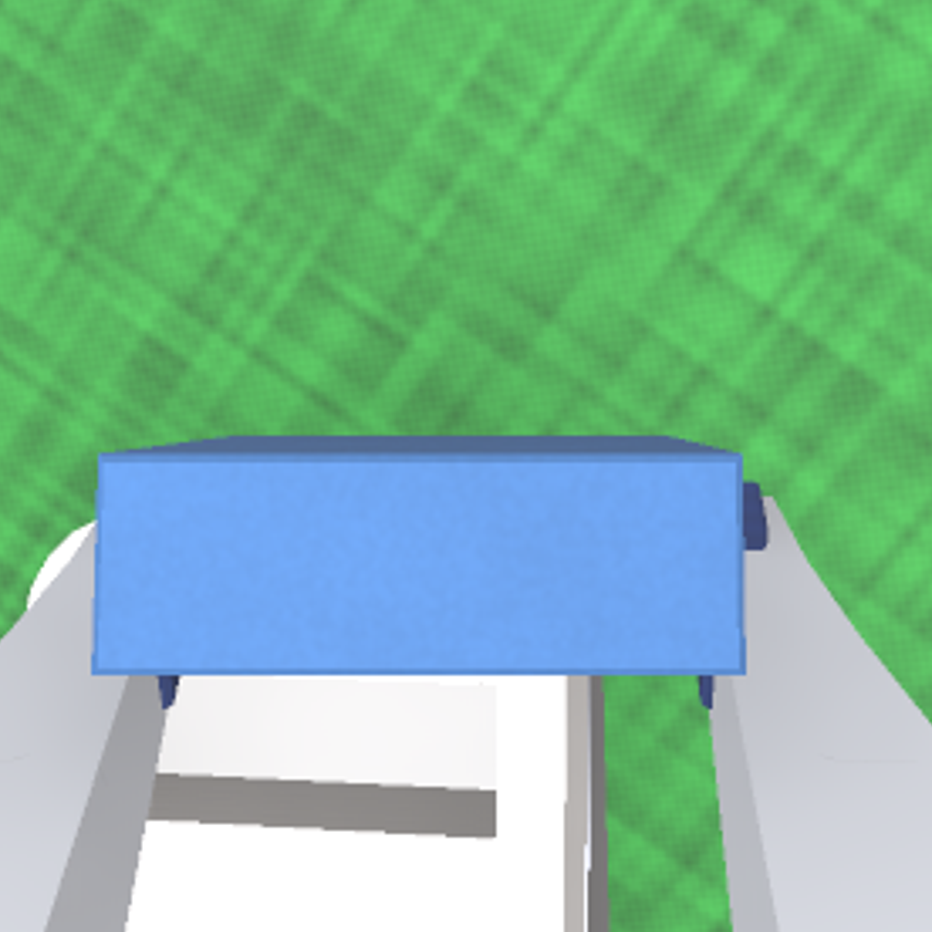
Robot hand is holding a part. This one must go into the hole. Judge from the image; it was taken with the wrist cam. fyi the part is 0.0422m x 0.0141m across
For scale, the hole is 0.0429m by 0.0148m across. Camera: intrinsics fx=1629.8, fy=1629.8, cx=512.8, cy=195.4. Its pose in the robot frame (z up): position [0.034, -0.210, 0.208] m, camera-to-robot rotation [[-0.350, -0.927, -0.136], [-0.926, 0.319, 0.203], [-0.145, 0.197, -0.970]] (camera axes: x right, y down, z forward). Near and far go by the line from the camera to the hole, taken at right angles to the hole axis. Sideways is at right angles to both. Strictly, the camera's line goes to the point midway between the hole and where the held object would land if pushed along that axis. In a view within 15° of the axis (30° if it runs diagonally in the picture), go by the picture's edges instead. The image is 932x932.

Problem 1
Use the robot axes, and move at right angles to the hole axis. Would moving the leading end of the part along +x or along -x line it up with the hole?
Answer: -x
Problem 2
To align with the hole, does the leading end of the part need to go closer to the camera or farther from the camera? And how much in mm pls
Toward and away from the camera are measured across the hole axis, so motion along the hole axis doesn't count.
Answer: farther, 27.6 mm
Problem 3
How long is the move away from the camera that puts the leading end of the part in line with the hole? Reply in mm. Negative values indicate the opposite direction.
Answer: 27.6
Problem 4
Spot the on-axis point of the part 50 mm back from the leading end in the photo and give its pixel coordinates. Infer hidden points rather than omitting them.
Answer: (423, 555)
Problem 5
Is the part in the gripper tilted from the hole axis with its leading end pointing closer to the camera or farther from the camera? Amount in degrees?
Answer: farther, 7 degrees
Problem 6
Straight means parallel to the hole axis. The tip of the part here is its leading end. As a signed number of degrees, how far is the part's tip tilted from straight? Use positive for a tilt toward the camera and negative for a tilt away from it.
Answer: -7°
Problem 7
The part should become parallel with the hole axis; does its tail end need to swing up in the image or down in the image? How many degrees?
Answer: up, 5 degrees
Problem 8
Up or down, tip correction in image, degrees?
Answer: Down 5°
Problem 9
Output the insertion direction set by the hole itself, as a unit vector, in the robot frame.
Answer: [-0.31, 0.10, -0.95]
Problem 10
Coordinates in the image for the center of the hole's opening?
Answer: (287, 751)
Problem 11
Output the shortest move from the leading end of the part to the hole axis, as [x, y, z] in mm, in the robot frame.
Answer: [-17.0, 24.1, 8.1]
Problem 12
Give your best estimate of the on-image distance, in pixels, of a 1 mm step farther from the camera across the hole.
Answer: 9.7
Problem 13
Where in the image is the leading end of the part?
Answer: (451, 507)
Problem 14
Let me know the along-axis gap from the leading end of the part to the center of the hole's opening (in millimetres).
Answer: 5.2 mm
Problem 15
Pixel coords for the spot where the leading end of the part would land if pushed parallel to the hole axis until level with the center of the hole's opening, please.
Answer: (460, 504)
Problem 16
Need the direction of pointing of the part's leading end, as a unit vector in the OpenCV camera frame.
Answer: [0.00, 0.12, 0.99]
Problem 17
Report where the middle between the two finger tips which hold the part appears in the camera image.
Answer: (444, 518)
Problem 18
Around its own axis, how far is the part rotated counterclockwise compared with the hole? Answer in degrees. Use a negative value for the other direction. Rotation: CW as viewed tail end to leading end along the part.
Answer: 1
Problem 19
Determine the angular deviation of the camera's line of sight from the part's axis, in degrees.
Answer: 4 degrees
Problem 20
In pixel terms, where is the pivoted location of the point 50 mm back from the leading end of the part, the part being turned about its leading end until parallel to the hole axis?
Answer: (316, 548)
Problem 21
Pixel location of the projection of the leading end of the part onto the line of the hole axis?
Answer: (273, 762)
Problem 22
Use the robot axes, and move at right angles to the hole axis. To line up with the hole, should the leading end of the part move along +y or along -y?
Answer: +y
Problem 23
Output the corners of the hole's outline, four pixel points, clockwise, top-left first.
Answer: (90, 668), (497, 685), (495, 839), (83, 816)
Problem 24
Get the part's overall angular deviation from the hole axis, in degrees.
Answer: 9 degrees
